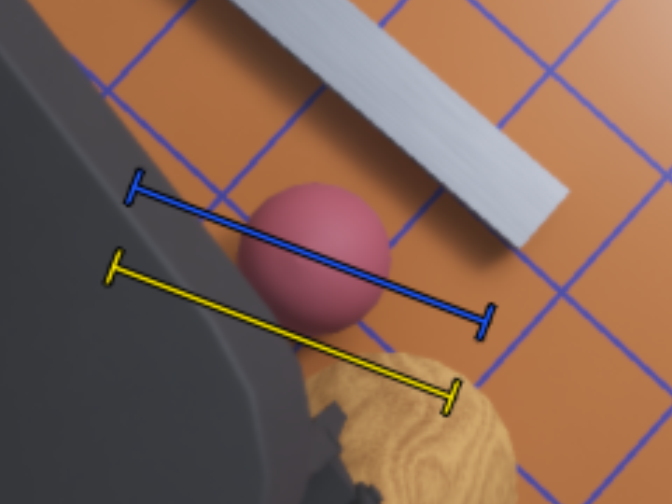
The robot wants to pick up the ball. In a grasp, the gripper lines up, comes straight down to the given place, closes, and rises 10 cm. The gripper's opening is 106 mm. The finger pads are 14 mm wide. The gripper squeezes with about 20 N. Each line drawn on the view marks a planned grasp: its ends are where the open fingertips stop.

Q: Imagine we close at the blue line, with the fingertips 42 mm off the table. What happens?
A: It slips out of the fingers as they lift.
